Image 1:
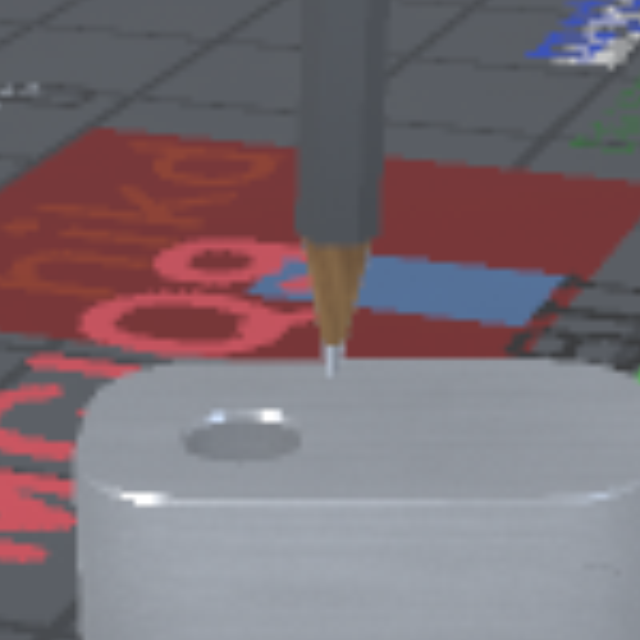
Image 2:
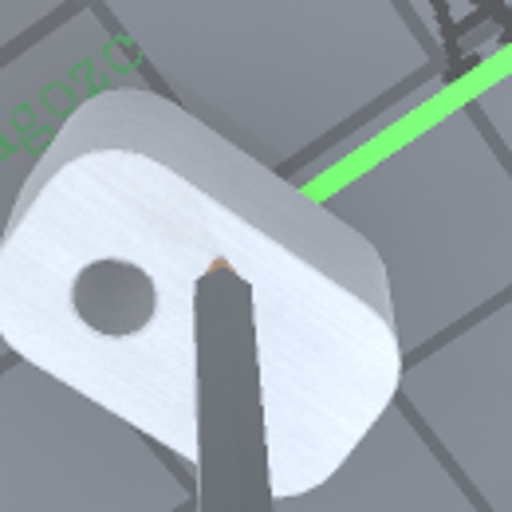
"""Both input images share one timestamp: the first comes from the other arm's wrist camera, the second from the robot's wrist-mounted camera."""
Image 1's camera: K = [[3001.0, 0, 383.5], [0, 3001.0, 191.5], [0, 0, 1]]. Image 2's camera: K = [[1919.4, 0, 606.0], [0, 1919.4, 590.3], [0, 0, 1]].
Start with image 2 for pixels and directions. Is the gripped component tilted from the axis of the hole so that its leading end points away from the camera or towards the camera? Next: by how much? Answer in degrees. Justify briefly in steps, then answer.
Leading end at (219, 256)
50 mm back along its center line: (228, 401)
If it were straight, that would be at (211, 389)
The difference has a component of 9.3 px away from the camera
At about 7.67 px/mm, that's 9.3 / 7.67 = 1.2 mm
Its tail end leans asin(1.2 / 50) = 1° that way, so its leading end points towards the camera
Answer: 1 degree towards
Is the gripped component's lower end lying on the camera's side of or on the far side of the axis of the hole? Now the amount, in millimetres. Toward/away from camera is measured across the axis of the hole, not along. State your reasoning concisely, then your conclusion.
Image 2: leading end at (219, 256), hole at (114, 299)
Image 1: leading end at (332, 376), hole at (243, 436)
Let g be the gap along the axis, d the offset away from image 2's camera, and s the offset to the right in image 2
s ≈ 13.7 mm
In image 2 it looks -9.3 mm out along the axis: 0.35 g + 0.94 d - 0.06 s = -9.3
In image 1 it looks 5.9 mm out along the axis: 0.92 g - 0.37 d + 0.15 s = 5.9
Solving: g = 0.5 mm, d = -9.2 mm
Answer: 9.2 mm to the camera's side
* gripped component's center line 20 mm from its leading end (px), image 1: (338, 193)
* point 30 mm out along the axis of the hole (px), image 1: (235, 147)
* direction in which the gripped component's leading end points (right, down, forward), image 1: [-0.04, 0.95, 0.32]
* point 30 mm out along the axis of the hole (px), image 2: (98, 378)
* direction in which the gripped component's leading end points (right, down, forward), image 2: [-0.19, -0.50, 0.85]
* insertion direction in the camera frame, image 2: [-0.15, -0.47, 0.87]
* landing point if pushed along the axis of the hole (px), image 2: (219, 255)
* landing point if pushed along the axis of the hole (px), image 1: (332, 380)
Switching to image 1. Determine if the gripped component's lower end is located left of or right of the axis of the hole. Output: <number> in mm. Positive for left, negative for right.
-9.1
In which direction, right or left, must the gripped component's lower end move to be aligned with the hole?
left
